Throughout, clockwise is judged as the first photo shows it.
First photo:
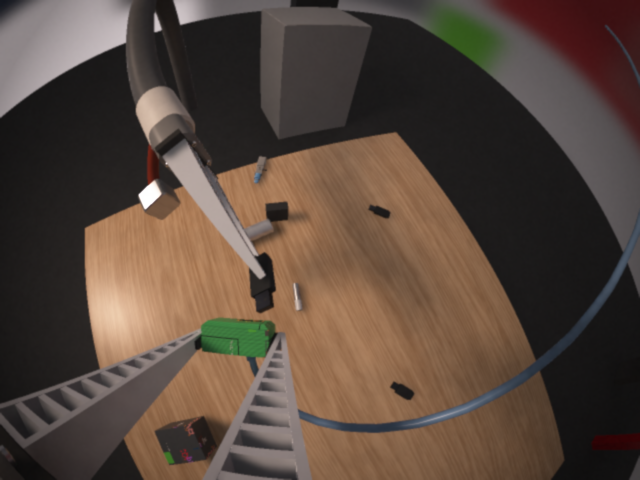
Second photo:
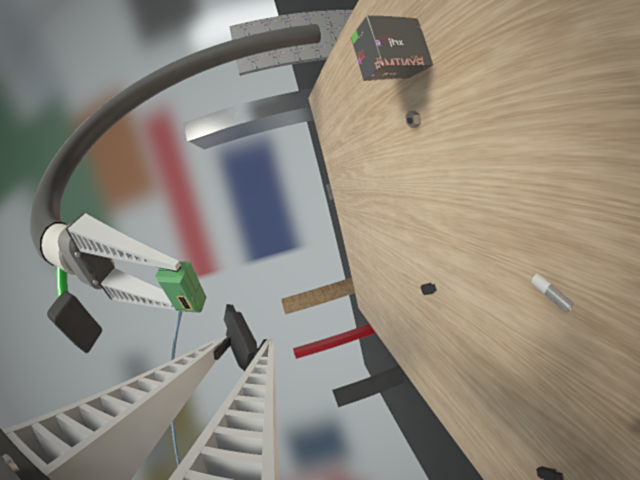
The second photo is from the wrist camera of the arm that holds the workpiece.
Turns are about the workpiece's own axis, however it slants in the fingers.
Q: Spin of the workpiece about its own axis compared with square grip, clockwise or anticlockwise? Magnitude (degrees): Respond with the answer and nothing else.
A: 22° anticlockwise
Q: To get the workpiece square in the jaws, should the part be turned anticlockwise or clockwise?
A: Clockwise
